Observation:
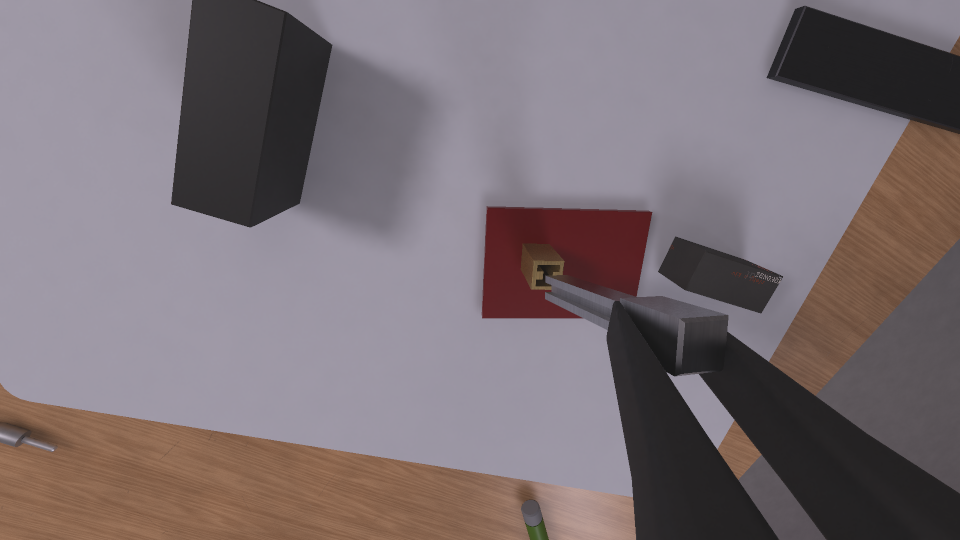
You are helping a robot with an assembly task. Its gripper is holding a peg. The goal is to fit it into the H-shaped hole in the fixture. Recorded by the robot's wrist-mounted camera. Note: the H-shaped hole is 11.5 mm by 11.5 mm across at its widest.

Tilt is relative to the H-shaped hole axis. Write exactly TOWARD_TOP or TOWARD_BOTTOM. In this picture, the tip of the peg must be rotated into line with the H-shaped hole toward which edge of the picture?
TOWARD_TOP

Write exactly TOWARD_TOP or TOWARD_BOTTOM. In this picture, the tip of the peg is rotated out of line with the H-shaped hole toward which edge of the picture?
TOWARD_BOTTOM

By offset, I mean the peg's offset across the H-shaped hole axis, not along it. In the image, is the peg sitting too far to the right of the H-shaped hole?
Yes

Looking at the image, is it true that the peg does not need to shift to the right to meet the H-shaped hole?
Yes

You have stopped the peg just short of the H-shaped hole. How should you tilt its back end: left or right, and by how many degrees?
Left, 11°

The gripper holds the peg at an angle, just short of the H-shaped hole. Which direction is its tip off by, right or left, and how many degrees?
Left, 11 degrees

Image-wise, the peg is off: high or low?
Low
